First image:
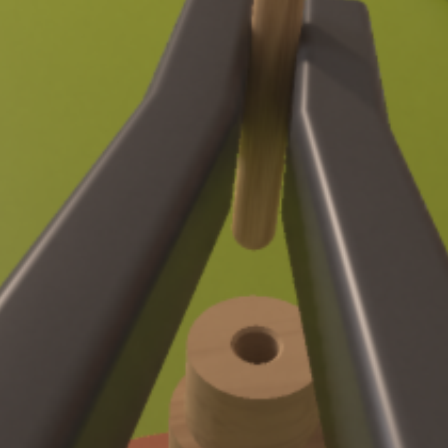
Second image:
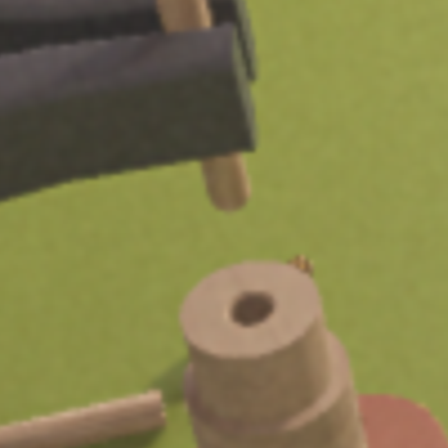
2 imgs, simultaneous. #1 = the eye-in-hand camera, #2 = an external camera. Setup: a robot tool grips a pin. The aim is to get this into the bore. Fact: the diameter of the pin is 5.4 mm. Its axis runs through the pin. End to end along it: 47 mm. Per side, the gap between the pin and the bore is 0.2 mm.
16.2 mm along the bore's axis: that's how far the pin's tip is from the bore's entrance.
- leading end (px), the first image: (252, 244)
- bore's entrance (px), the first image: (257, 344)
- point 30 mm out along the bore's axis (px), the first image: (272, 157)
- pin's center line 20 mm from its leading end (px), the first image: (267, 109)
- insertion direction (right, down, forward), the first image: [-0.07, 0.85, 0.53]
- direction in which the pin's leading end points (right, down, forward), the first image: [-0.10, 0.84, 0.53]
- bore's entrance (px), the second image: (249, 308)
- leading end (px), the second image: (232, 206)
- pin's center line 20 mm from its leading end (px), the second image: (202, 87)
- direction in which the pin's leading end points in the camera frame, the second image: [0.05, 0.69, 0.72]
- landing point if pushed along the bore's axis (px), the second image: (254, 299)
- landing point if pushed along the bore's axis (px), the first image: (245, 340)
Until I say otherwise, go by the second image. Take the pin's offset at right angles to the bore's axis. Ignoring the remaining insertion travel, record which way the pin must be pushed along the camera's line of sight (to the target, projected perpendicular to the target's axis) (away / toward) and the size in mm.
Toward, 1.5 mm
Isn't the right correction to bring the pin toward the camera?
Yes
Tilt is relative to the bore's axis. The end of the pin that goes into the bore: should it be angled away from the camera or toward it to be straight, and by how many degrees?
Toward the camera, 2°
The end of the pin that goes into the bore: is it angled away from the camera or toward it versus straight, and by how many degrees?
Away from the camera, 2°
